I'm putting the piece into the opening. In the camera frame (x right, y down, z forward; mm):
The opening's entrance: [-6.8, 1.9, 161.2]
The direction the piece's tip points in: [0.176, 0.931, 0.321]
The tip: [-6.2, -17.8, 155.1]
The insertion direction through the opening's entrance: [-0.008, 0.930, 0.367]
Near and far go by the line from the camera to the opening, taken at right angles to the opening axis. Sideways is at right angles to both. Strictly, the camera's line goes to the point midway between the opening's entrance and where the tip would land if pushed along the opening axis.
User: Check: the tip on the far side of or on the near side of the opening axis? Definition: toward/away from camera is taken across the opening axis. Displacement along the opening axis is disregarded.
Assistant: far side
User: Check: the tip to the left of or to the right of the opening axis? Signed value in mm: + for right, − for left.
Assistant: 0.5
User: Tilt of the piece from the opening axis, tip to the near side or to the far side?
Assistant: near side
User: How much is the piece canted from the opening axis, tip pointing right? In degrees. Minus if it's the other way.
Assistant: 10
